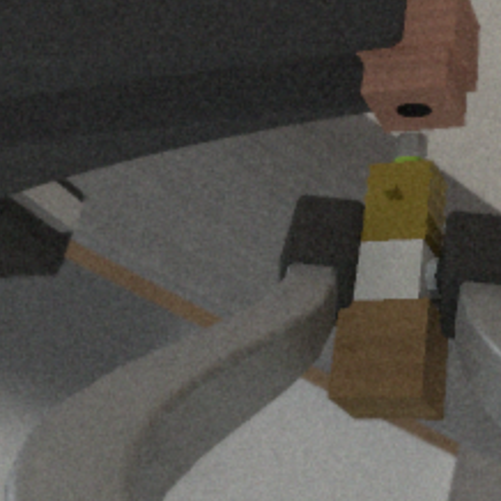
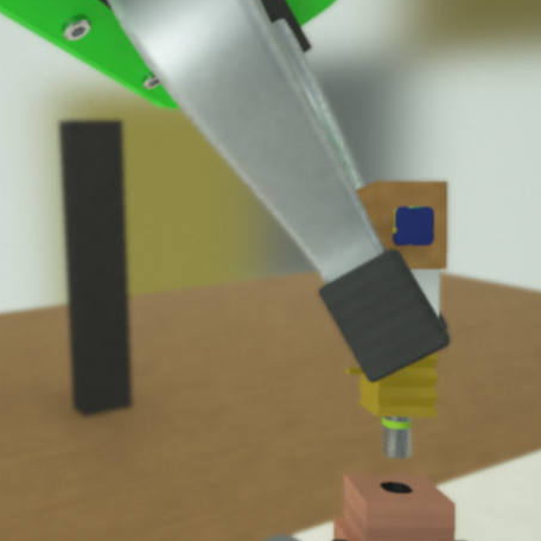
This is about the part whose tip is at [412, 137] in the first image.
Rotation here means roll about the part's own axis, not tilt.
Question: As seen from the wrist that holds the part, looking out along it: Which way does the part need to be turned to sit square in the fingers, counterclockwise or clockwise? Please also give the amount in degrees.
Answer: 21° clockwise
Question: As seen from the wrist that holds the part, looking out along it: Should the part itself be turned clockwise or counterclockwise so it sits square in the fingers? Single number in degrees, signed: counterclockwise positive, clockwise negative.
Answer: -21
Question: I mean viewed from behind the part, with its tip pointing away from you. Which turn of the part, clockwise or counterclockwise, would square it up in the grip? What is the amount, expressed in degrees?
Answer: 21° clockwise
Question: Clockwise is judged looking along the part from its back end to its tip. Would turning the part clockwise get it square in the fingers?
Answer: Yes
